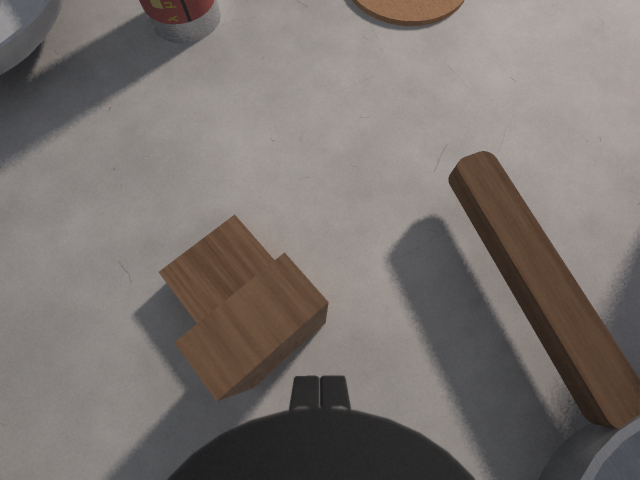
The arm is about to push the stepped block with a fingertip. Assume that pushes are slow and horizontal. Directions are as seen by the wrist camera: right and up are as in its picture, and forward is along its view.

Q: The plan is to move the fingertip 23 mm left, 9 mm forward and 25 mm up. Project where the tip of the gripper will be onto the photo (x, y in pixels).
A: (256, 324)

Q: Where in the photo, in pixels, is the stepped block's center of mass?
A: (252, 312)

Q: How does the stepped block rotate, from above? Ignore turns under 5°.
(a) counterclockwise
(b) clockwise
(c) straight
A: c

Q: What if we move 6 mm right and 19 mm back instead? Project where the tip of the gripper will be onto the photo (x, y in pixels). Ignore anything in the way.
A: (340, 432)
